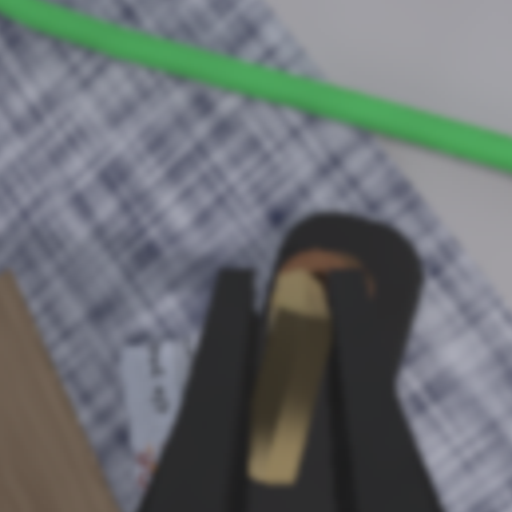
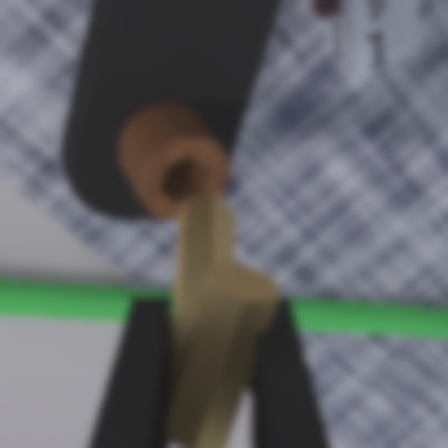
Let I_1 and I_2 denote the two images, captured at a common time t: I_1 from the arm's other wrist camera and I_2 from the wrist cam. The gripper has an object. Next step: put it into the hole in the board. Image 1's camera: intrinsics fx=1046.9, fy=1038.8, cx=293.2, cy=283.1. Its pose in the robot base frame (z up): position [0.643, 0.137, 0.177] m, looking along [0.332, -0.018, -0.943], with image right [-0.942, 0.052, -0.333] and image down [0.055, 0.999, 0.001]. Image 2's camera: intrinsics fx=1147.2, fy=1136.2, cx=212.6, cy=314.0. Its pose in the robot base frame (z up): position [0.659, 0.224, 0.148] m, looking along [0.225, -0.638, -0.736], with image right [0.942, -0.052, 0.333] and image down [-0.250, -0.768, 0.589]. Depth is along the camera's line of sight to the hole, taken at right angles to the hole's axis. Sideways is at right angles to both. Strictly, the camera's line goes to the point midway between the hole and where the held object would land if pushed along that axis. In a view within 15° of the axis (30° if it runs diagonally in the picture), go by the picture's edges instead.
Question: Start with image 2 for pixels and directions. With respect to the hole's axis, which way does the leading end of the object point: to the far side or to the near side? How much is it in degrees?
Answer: 15° to the far side
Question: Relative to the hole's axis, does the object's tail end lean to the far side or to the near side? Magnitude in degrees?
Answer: 15° to the near side
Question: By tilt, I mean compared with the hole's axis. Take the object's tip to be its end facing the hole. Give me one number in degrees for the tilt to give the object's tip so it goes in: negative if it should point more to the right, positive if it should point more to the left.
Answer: +14°
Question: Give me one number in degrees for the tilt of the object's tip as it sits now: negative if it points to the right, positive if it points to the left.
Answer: -14°
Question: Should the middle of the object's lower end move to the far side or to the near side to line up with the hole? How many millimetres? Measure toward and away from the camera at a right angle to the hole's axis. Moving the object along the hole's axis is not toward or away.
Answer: 0.0 mm
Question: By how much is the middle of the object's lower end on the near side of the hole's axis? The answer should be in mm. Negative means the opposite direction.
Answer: 0.0
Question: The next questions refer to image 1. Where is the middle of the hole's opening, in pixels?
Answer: (315, 292)
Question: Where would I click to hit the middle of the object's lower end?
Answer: (296, 292)
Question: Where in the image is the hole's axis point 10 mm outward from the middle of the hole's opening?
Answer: (294, 293)
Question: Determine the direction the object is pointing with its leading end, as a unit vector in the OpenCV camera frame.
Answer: [0.00, -0.12, 0.99]
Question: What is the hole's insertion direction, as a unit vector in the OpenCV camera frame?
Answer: [0.33, 0.00, 0.94]
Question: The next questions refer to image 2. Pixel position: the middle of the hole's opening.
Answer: (185, 180)
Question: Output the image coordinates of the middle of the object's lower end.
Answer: (205, 214)
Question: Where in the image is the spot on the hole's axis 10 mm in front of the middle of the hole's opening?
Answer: (208, 217)
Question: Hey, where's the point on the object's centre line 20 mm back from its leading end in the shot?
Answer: (204, 289)
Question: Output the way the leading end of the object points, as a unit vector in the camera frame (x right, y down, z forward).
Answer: [0.00, -0.53, 0.85]
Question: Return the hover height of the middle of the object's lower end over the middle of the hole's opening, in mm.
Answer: 9.2
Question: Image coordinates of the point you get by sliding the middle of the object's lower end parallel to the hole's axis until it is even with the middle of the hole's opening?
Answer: (184, 180)
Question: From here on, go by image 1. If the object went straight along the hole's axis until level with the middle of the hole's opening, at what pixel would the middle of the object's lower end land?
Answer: (315, 292)
